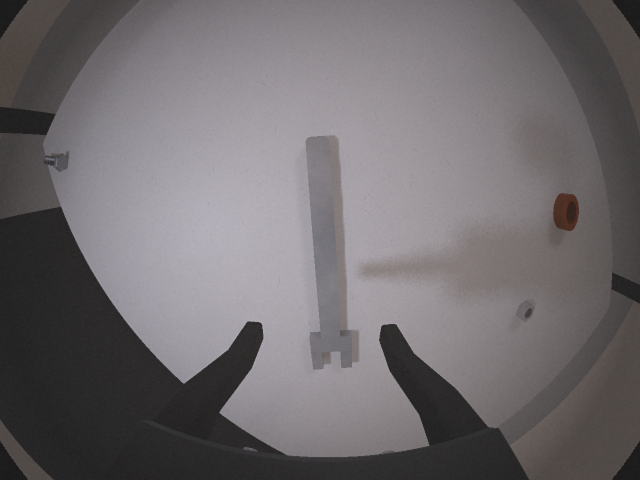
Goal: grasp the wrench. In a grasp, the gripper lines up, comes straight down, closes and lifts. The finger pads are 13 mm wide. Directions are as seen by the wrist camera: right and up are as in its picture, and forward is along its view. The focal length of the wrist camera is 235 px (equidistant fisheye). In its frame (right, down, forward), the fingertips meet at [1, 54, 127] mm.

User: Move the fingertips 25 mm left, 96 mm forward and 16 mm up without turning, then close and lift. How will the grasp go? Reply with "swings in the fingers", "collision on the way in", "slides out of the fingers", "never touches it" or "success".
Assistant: collision on the way in

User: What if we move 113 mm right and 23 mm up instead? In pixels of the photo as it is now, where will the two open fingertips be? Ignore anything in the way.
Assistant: [449, 288] and [521, 282]

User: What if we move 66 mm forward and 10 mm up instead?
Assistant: [280, 290] and [361, 292]

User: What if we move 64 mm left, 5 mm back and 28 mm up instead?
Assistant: [162, 280] and [264, 289]

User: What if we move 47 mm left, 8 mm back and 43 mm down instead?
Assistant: [197, 386] and [299, 401]

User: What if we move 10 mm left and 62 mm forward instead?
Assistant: [268, 303] and [349, 305]

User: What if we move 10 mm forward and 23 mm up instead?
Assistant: [264, 290] and [378, 292]

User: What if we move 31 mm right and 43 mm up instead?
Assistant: [316, 258] and [433, 259]

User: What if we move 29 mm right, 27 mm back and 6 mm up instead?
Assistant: [310, 343] and [446, 336]
